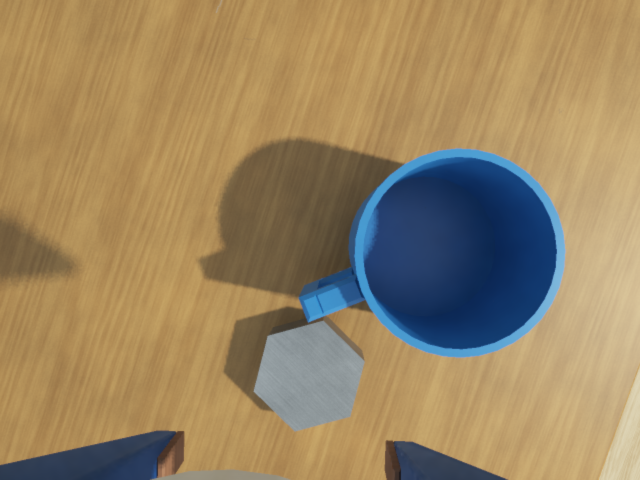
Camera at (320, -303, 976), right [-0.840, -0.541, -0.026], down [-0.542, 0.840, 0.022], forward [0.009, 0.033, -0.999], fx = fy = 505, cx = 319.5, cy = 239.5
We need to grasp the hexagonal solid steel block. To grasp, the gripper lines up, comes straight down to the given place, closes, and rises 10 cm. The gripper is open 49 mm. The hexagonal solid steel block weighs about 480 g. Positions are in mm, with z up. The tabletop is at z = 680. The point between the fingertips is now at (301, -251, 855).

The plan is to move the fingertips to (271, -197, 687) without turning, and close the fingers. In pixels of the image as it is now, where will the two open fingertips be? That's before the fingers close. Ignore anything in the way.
(263, 427) and (348, 430)

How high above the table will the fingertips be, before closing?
7 mm

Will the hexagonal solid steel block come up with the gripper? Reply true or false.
false

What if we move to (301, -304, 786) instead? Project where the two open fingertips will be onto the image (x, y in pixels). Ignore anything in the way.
(313, 249) and (444, 254)

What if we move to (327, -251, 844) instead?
(114, 373) and (298, 380)
